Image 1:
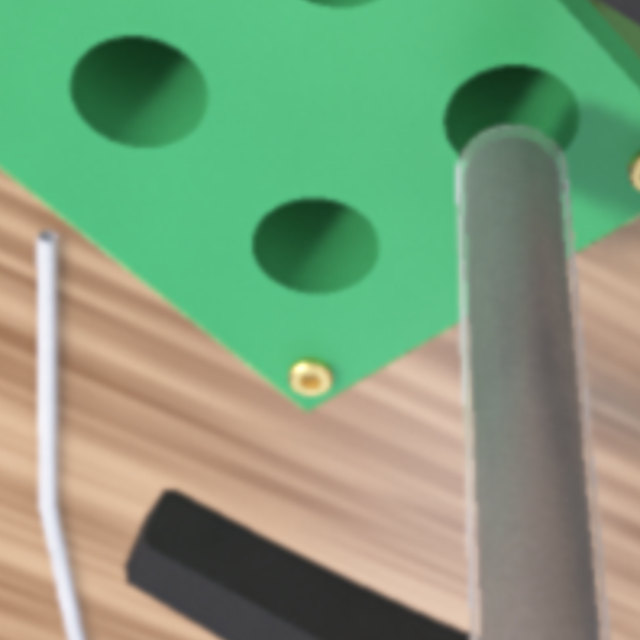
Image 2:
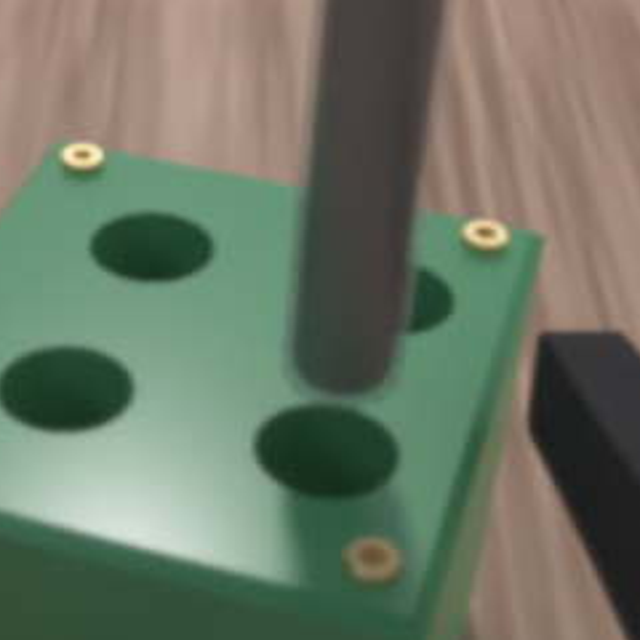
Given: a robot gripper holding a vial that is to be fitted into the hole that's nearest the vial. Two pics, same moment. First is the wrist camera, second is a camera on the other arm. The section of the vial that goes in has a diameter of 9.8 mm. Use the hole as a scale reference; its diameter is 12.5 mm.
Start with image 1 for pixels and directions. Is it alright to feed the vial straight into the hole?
Yes. It's lined up and straight, so push it straight in.
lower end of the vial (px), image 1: [510, 164]
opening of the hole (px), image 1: [511, 120]
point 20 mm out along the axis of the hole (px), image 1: [521, 266]
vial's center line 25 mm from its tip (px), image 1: [523, 364]
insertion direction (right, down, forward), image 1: [0.00, -0.74, 0.67]
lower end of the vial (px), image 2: [340, 375]
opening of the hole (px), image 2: [326, 449]
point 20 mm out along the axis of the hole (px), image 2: [349, 256]
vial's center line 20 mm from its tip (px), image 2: [364, 168]
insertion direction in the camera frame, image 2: [0.01, 0.77, 0.64]
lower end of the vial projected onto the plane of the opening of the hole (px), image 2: [331, 443]
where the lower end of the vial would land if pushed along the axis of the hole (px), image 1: [507, 112]

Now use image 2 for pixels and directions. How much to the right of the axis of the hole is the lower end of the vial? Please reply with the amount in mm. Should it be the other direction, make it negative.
0.4
